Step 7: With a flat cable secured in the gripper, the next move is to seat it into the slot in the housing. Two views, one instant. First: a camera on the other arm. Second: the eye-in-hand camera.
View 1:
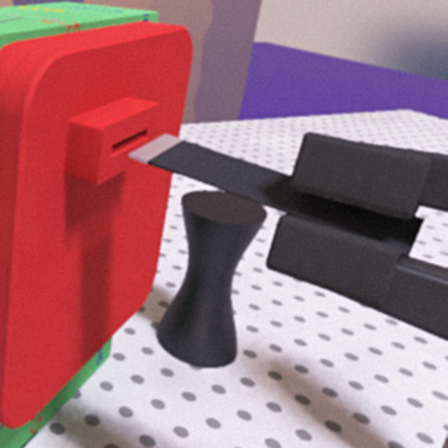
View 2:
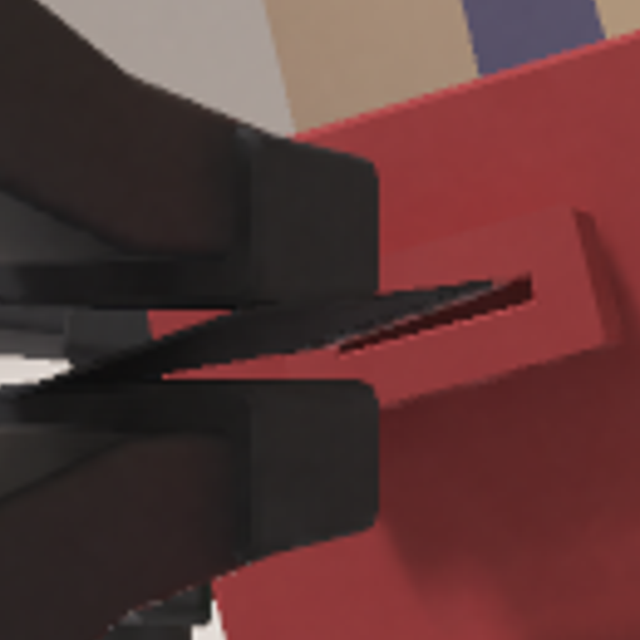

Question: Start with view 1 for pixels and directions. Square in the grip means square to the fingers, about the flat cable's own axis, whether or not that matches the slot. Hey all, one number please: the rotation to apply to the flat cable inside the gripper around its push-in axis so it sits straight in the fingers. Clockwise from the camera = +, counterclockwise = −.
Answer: 18.0°
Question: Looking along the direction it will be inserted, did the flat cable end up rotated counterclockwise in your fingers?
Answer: Yes
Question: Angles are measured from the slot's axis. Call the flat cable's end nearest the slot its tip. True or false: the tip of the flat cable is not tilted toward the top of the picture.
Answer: False
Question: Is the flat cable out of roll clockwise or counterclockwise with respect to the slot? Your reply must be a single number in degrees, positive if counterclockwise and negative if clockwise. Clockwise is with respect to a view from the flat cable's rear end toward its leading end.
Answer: 3.3
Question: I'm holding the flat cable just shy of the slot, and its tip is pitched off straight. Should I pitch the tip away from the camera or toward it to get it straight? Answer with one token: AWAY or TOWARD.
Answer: TOWARD
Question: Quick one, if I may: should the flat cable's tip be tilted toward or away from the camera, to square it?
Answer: Toward
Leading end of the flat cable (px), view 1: (147, 144)
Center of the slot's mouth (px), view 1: (131, 141)
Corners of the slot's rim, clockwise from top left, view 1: (112, 146), (149, 128), (147, 137), (111, 156)
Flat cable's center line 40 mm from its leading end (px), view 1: (372, 221)
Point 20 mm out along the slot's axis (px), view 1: (231, 166)
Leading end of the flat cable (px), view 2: (419, 312)
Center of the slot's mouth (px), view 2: (433, 315)
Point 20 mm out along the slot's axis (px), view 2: (342, 307)
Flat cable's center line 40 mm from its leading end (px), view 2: (171, 348)
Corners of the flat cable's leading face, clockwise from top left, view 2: (332, 338), (506, 277), (509, 285), (334, 346)
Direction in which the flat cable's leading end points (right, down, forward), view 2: [0.24, -0.07, 0.97]
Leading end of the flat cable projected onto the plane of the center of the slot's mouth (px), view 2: (433, 313)
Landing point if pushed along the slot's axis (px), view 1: (131, 140)
